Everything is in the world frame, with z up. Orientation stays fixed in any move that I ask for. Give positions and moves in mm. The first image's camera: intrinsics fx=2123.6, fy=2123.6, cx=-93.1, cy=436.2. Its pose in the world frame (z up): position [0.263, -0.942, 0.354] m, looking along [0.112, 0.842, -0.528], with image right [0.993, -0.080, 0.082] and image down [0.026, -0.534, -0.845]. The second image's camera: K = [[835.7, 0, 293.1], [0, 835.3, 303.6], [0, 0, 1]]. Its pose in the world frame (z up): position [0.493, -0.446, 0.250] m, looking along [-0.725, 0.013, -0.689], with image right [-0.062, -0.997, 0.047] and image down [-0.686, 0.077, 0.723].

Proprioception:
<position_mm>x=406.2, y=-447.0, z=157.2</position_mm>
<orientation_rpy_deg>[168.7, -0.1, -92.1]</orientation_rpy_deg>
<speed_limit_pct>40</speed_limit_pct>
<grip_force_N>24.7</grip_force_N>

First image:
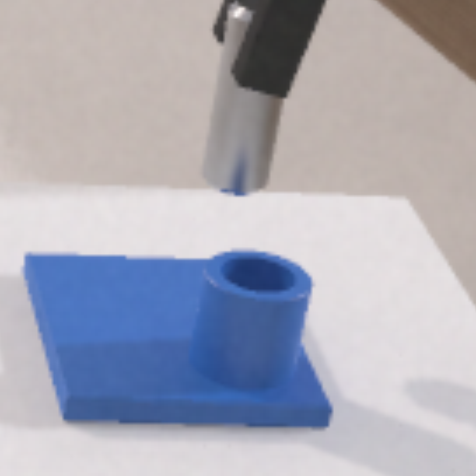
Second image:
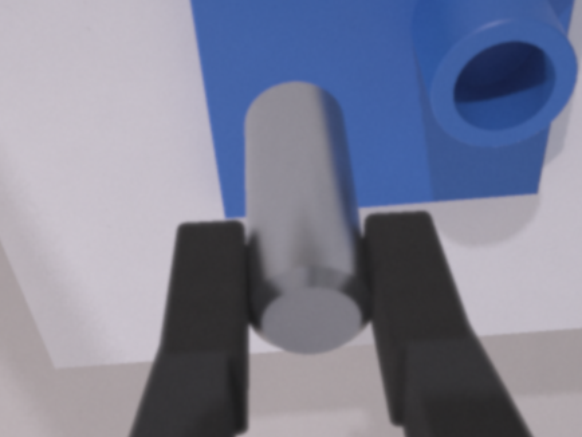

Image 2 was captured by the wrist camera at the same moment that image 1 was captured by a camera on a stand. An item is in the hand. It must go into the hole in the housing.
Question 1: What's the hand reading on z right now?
157.2 mm

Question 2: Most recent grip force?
24.7 N
